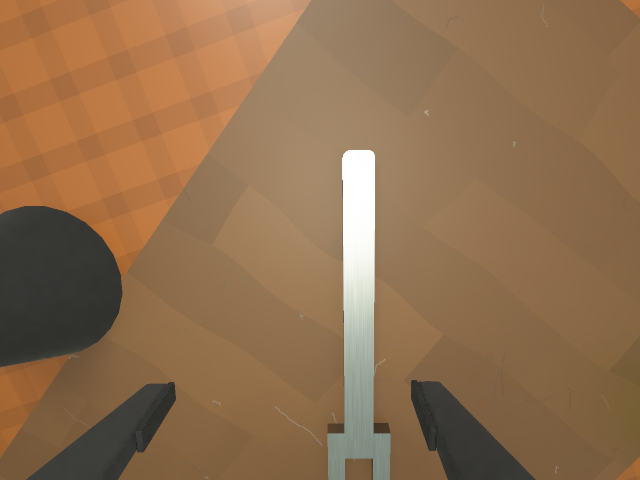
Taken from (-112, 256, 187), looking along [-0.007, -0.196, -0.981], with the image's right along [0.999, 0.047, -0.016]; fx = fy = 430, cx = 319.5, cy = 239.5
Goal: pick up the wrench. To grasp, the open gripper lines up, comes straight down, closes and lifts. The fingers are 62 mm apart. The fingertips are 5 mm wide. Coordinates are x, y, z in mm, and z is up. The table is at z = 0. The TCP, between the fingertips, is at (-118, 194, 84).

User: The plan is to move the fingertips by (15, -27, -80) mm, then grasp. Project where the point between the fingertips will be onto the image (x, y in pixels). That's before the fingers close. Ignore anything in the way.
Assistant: (336, 350)

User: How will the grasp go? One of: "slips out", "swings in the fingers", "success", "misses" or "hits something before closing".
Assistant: success
